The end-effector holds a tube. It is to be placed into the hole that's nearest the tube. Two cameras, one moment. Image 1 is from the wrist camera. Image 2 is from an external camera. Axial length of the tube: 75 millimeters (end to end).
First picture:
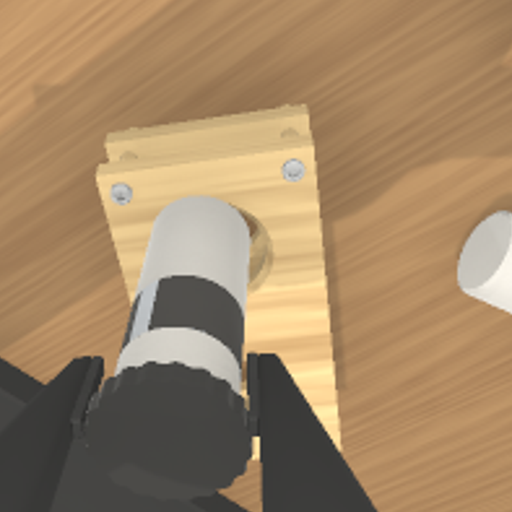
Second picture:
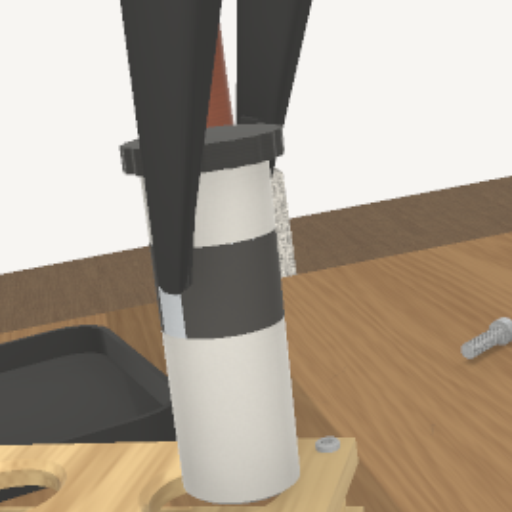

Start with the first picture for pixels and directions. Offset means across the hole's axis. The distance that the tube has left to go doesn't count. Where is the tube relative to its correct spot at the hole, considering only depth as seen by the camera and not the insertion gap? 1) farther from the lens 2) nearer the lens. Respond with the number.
2
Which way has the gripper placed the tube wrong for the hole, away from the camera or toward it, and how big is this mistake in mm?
Toward the camera, 6.1 mm.
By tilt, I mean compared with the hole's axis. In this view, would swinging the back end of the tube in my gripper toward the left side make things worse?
Yes
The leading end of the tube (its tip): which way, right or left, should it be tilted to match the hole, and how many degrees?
Left, 3°
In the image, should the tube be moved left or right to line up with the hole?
Right
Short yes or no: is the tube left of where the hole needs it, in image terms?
Yes
